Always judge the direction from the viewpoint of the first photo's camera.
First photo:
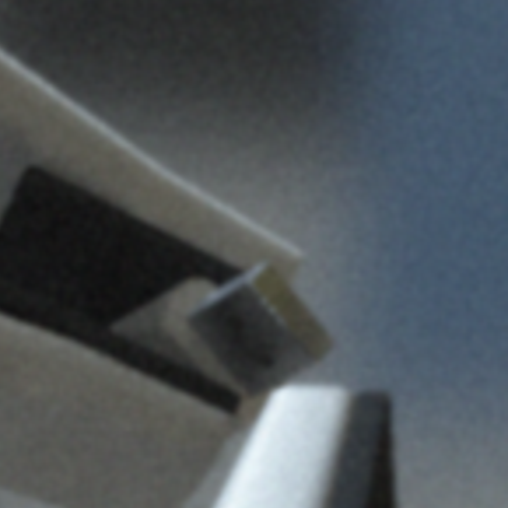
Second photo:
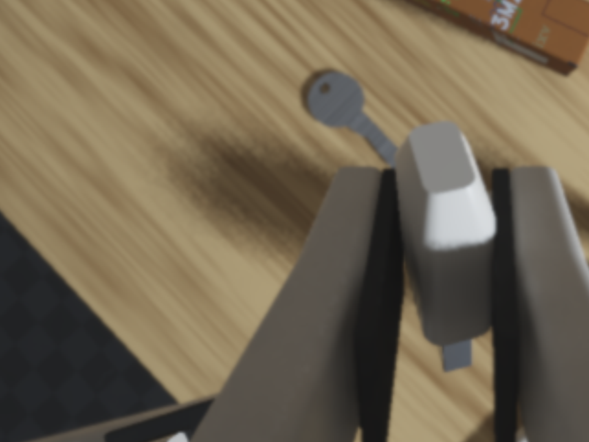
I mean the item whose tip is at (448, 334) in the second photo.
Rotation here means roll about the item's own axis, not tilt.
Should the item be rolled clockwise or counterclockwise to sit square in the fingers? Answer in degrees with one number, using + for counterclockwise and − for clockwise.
16
